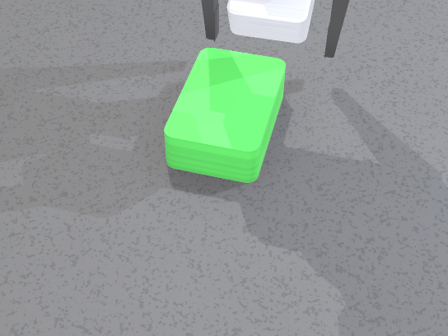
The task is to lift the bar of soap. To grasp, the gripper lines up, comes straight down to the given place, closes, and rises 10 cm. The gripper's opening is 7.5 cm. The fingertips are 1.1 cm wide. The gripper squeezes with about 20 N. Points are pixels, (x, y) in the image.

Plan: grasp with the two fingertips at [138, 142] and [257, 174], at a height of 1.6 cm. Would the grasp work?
No.
